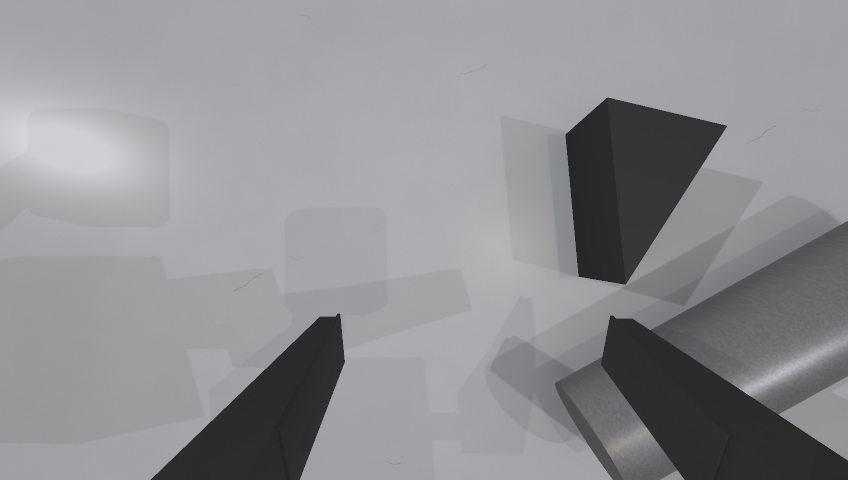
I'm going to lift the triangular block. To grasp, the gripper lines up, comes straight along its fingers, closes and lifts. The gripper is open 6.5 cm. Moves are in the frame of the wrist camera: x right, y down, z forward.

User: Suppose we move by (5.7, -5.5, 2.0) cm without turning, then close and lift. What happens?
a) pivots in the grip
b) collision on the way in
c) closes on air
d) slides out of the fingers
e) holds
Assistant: e

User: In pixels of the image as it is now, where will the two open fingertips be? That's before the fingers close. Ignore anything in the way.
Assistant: (540, 141) and (754, 140)

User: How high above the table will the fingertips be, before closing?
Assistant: 2.1 cm

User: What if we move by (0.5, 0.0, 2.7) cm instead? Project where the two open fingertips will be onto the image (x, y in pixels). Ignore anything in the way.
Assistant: (378, 314) and (575, 315)

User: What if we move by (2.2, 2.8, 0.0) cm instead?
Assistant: (429, 451) and (693, 456)

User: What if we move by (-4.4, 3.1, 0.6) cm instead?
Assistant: (182, 446) and (424, 450)

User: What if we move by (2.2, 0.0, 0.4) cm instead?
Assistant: (428, 333) and (679, 335)

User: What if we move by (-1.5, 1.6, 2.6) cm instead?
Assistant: (317, 362) and (516, 364)
